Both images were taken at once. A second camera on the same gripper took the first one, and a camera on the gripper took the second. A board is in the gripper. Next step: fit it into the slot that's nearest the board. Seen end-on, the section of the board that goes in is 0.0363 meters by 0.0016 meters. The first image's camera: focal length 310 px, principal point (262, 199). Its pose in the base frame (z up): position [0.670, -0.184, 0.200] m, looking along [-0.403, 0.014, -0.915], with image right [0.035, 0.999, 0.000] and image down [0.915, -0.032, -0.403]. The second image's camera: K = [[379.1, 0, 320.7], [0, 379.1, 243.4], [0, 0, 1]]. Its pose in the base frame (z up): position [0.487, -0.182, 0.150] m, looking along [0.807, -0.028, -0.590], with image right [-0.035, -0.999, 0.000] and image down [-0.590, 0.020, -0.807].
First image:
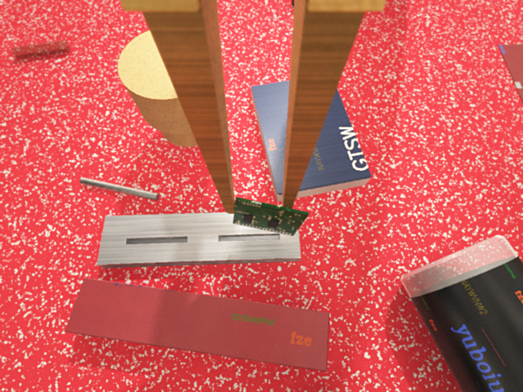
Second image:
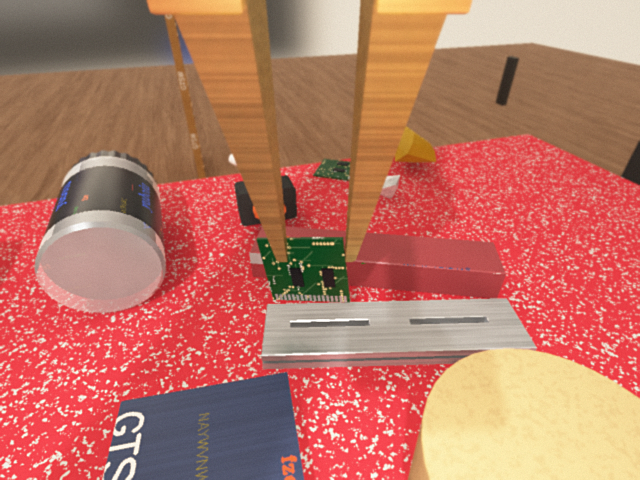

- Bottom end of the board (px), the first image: (263, 228)
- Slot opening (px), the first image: (249, 237)
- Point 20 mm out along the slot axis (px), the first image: (247, 227)
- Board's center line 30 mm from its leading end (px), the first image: (271, 209)
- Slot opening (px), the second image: (330, 323)
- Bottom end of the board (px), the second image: (311, 300)
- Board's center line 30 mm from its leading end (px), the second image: (300, 248)
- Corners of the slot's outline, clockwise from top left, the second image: (290, 321), (368, 319), (370, 325), (290, 327)
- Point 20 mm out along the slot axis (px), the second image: (330, 293)
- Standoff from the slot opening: 16.0 mm
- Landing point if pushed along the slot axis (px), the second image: (311, 323)
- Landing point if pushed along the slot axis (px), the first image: (263, 236)
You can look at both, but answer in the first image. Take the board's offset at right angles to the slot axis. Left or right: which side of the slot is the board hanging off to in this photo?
right
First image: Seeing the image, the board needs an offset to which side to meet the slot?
The left
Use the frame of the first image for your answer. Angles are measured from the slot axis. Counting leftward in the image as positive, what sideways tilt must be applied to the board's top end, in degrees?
7°
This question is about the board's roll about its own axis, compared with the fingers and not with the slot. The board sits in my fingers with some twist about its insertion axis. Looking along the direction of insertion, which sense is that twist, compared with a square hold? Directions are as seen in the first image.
Clockwise
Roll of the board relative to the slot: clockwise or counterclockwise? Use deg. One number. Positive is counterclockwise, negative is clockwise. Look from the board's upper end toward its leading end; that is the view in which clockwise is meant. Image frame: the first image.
-12
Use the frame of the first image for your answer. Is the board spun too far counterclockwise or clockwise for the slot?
Clockwise
